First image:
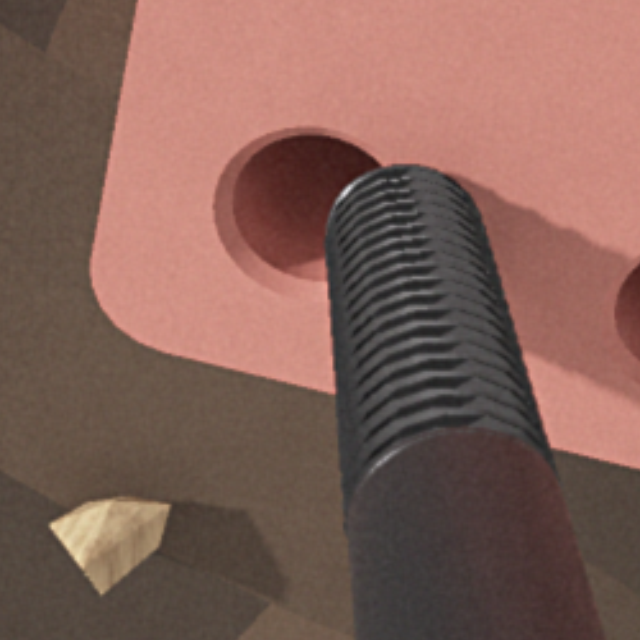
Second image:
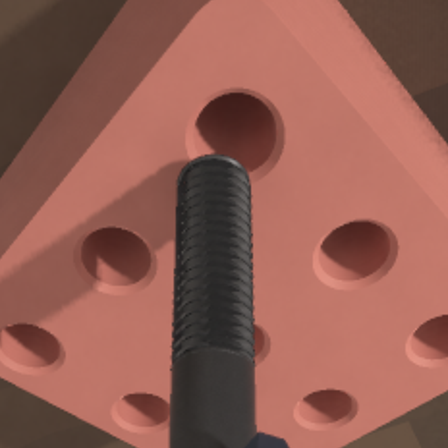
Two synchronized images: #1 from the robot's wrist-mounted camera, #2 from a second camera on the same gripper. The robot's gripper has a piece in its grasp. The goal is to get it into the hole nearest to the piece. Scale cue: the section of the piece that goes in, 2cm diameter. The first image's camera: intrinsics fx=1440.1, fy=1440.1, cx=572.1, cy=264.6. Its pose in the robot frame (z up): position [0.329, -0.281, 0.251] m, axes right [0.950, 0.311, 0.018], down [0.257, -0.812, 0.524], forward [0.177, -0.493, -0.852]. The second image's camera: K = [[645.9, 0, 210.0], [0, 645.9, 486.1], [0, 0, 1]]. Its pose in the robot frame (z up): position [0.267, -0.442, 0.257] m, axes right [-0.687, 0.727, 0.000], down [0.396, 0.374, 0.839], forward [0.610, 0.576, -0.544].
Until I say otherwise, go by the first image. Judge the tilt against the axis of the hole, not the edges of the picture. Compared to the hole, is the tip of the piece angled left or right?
Left.
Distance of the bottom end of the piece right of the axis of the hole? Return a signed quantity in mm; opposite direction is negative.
11
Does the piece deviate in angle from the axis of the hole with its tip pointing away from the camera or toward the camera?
Away
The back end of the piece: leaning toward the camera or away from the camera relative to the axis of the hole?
Toward
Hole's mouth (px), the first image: [315, 217]
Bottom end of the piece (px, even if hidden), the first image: [403, 232]
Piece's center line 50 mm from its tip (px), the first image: [446, 462]
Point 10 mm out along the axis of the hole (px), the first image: [304, 259]
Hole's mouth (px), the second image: [235, 140]
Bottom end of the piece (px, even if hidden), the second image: [214, 183]
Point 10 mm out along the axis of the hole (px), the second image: [236, 162]
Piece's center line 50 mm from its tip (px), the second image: [213, 340]
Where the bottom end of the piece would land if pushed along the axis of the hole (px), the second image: [214, 177]
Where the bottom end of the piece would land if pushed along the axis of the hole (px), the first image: [405, 221]
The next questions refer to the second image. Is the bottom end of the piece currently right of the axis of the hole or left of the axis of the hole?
Left
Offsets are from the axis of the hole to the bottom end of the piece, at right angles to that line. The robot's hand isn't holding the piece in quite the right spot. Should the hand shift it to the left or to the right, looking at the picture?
It should shift it to the right.
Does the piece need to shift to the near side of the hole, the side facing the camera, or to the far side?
near
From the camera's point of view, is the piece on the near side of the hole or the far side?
The far side.
